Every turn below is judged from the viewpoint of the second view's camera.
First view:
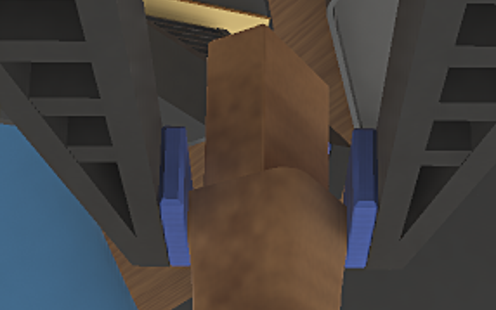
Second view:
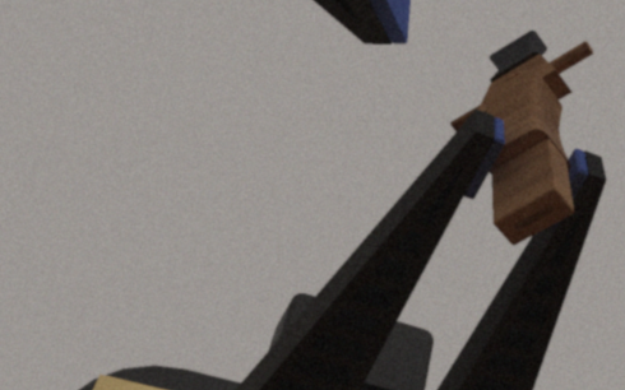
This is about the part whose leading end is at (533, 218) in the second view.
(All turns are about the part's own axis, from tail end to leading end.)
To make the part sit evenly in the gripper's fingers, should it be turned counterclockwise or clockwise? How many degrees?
31° counterclockwise
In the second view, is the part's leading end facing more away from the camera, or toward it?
Toward
